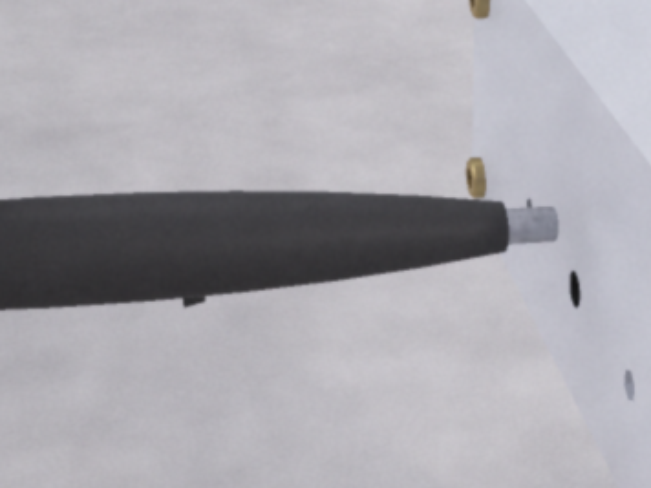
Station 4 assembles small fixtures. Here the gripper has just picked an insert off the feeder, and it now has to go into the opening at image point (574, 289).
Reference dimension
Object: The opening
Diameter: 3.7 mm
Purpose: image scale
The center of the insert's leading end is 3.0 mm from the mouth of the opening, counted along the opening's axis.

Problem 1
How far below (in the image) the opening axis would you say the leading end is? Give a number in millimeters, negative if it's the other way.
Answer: -6.7
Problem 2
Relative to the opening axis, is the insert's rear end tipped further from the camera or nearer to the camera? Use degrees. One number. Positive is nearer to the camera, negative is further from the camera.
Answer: 0.5
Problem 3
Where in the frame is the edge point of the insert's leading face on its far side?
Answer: (549, 224)
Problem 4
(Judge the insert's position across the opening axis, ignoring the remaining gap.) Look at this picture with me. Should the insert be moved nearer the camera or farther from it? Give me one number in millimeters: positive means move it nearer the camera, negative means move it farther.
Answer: -5.3 mm
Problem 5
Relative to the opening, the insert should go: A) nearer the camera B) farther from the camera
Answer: B
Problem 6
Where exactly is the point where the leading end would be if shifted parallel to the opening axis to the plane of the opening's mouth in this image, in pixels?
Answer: (583, 221)
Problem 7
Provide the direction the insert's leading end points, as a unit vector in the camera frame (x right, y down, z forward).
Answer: [0.95, -0.10, 0.31]
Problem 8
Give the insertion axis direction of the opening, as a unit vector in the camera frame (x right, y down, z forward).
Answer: [0.95, -0.12, 0.30]
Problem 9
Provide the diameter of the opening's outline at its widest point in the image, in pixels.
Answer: 36
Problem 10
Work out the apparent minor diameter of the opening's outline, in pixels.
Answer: 10
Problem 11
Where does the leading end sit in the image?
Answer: (554, 224)
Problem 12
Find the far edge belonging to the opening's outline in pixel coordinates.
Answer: (569, 289)
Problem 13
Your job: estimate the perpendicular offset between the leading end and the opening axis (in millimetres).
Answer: 8.6
